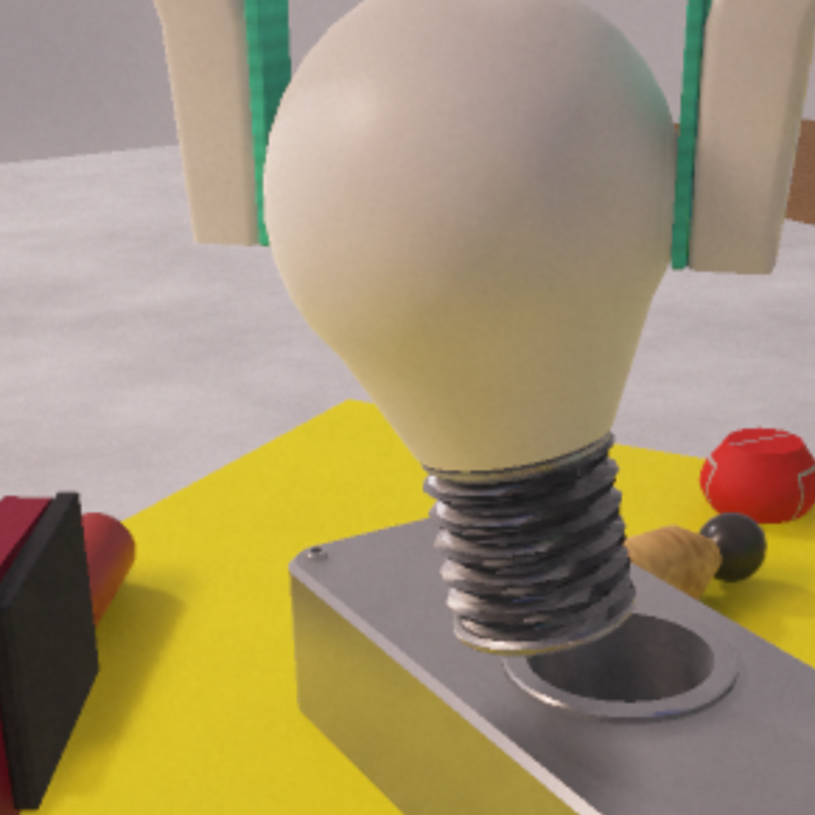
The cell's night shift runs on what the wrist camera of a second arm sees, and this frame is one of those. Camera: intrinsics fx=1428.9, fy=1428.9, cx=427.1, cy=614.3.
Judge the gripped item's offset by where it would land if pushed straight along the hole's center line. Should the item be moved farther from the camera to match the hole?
Yes

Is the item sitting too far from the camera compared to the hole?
No

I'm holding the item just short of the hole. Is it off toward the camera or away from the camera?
It's off toward the camera.

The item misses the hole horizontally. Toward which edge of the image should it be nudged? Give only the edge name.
right

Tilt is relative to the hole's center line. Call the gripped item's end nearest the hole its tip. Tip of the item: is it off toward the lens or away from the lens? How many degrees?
Toward the lens, 3°

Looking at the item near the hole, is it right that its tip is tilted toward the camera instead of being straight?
Yes

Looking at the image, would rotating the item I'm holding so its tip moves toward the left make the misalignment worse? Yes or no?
No

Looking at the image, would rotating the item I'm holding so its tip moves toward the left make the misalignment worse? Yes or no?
No
